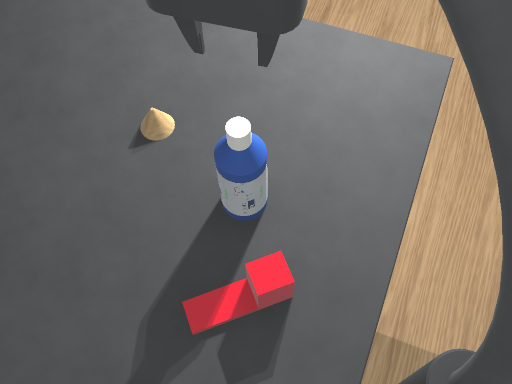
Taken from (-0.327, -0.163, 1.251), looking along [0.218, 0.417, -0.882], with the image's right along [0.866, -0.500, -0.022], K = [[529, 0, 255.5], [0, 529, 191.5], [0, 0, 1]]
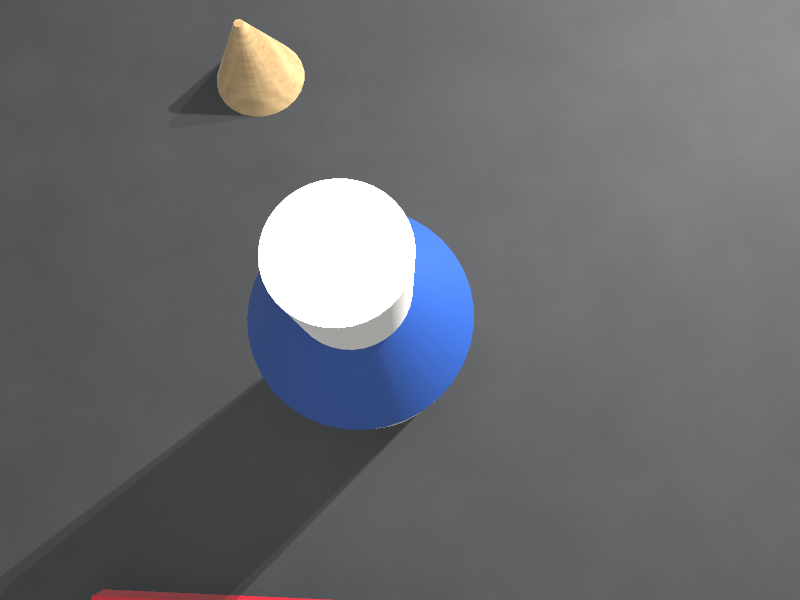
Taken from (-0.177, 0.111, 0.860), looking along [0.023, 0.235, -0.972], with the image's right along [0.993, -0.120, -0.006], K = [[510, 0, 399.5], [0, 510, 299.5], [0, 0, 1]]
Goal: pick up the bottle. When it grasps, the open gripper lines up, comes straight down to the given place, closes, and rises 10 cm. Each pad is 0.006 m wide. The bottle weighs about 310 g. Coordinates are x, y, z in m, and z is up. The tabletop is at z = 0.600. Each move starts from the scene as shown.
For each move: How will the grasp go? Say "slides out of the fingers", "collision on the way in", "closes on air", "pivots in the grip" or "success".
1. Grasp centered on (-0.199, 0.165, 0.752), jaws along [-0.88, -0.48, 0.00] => closes on air
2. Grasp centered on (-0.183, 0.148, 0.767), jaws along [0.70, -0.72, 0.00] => success
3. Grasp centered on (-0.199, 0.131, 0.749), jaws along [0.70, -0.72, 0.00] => slides out of the fingers
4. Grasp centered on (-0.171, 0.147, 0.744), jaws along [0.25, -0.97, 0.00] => slides out of the fingers
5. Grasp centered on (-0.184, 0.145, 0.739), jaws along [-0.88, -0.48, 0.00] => success
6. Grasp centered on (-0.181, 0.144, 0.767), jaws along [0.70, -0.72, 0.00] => success
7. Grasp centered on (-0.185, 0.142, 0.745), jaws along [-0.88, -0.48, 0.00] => success
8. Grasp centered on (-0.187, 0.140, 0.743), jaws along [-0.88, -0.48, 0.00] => success
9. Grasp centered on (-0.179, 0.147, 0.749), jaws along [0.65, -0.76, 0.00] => success
